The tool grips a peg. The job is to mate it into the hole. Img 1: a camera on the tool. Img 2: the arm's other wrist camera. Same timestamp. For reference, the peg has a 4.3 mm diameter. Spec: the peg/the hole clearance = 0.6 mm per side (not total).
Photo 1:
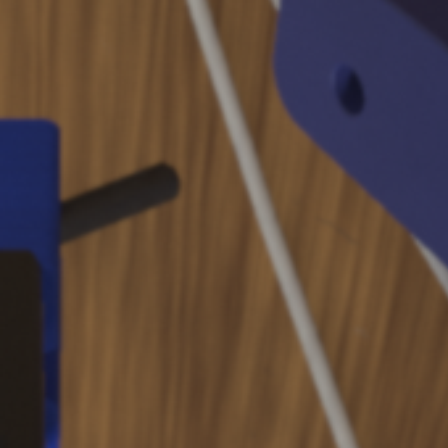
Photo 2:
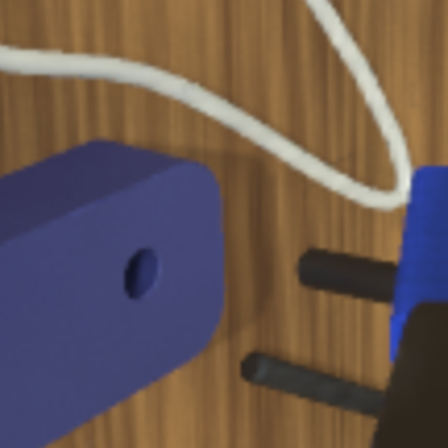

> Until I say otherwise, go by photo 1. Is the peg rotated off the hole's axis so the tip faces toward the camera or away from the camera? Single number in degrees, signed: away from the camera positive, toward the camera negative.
-2.5
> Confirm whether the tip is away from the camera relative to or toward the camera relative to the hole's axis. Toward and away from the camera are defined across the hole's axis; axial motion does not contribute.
away
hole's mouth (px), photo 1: [347, 90]
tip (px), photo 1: [173, 178]
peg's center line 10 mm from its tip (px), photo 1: [92, 210]
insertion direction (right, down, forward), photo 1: [0.88, -0.27, 0.40]
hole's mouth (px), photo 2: [142, 273]
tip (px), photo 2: [304, 266]
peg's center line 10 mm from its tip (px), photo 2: [384, 282]
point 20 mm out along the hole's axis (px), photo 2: [289, 316]
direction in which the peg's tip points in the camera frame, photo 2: [-0.87, -0.13, 0.47]
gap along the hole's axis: 21.2 mm
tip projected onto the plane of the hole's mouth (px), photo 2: [147, 223]
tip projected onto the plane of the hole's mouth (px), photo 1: [334, 124]
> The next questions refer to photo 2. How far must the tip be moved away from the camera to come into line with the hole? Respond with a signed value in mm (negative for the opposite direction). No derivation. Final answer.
1.7
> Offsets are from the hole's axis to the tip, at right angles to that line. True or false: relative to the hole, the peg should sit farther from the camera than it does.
True
